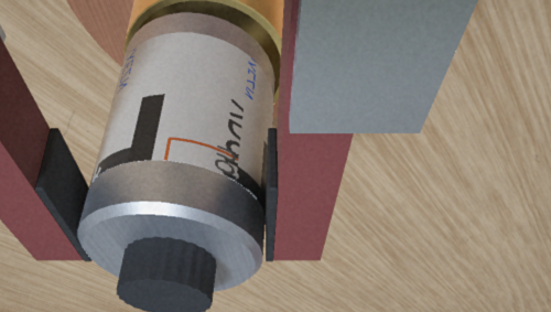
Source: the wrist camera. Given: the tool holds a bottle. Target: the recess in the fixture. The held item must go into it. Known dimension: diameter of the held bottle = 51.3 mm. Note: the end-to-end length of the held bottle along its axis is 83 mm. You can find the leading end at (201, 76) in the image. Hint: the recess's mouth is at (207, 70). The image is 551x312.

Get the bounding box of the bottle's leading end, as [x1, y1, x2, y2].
[131, 14, 269, 124]
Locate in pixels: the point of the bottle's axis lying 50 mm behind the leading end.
(181, 196)
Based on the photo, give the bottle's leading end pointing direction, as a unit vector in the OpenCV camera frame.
[0.07, -0.89, 0.45]
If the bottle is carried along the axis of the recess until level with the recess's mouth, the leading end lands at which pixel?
(202, 68)
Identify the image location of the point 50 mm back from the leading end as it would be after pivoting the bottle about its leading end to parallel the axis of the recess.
(187, 196)
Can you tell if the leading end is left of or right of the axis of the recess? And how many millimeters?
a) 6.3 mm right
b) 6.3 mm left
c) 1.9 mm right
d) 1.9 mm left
d
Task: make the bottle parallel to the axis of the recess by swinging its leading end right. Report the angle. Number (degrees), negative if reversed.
-2
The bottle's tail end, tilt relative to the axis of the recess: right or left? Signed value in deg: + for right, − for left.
-2
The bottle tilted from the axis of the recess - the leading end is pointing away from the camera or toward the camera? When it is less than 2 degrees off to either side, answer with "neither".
neither
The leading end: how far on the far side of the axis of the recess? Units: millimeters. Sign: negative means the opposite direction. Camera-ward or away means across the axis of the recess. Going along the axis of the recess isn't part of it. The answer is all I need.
-0.5
